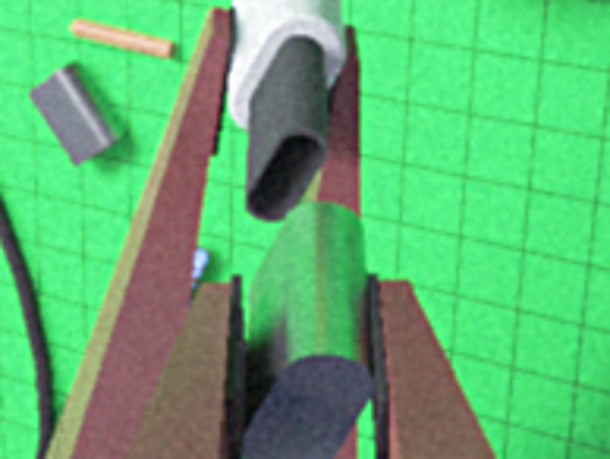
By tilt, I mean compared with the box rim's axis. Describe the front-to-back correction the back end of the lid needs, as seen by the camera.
Leaning toward the camera
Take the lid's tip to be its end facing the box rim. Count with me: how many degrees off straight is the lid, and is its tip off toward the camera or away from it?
2.0 degrees, toward the camera.
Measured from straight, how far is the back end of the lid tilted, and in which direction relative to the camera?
2.0°, away from the camera
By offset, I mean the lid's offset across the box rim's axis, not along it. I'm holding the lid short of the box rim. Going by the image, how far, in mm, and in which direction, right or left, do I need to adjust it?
3 mm, left
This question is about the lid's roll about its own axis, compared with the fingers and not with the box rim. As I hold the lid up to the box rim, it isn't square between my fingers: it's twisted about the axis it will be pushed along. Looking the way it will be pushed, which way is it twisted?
Clockwise
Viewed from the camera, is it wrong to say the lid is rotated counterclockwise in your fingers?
Yes
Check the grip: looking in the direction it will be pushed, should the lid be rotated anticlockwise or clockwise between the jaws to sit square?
It should be rotated anticlockwise between the jaws.
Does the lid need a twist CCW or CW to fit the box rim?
It needs a 4.0° twist CW.
